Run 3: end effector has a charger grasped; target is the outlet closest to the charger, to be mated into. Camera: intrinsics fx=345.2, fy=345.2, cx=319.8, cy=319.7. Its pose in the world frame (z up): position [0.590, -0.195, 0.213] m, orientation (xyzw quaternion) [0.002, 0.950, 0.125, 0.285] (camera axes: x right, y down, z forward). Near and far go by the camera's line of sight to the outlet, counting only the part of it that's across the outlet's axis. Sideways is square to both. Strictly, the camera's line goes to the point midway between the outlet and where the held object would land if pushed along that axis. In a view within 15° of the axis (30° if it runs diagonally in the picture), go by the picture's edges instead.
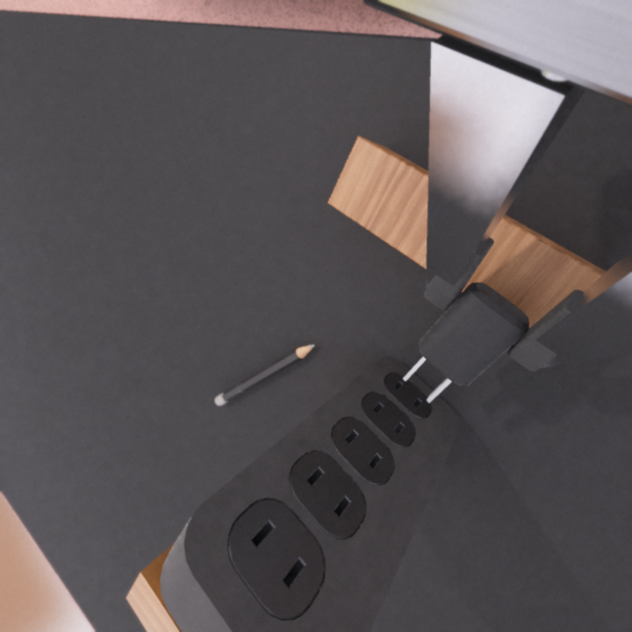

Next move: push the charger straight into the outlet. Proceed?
Yes. It's lined up and straight, so guide it straight in.
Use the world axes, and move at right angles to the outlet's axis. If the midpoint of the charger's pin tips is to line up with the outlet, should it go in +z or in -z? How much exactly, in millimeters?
0.0 mm
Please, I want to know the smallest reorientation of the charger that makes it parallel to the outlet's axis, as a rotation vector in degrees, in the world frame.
[0, 0, 0]
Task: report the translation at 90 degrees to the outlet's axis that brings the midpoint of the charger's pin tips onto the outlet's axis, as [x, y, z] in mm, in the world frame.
[0.0, 0.0, 0.0]
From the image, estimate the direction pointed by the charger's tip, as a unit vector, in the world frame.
[0.62, 0.79, 0.00]
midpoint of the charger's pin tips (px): (417, 388)
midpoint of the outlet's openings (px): (388, 417)
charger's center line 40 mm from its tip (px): (484, 320)
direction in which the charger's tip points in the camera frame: [-0.46, 0.72, 0.52]
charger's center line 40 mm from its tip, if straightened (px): (484, 320)
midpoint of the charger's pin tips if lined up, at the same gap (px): (417, 388)
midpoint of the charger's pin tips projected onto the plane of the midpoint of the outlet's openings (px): (388, 417)
